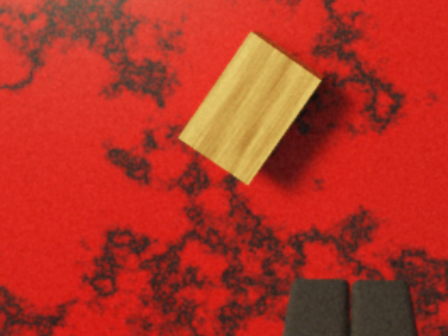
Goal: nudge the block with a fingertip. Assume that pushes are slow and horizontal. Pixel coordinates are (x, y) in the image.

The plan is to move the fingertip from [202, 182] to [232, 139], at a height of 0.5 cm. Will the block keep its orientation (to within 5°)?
Yes
